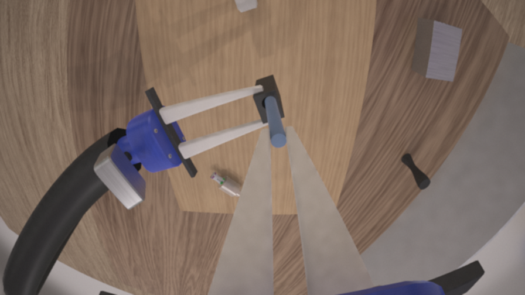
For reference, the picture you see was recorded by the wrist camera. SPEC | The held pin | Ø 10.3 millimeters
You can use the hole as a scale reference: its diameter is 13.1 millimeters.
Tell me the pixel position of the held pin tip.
x=270, y=101
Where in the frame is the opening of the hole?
x=268, y=103
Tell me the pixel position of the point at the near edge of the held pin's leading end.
x=270, y=96
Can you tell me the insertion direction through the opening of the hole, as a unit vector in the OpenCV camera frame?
[0.02, -0.48, 0.88]
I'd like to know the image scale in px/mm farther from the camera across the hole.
1.0
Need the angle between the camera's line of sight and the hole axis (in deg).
18
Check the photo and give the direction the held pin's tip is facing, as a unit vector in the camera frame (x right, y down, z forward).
[-0.04, -0.51, 0.86]
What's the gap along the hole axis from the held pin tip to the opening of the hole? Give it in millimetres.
Can't tell exactly at this size: probably 0 to 16 mm. A closer look would help.
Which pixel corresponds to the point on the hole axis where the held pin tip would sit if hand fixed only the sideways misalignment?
x=268, y=105
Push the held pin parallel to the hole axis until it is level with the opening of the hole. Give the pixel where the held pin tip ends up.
x=270, y=99
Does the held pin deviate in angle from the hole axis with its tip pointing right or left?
left
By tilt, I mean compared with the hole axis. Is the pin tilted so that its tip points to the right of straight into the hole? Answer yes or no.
no
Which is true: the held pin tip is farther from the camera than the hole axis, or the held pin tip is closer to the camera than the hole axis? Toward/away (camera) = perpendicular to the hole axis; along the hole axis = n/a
closer
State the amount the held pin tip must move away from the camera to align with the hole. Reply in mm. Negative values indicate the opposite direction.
4
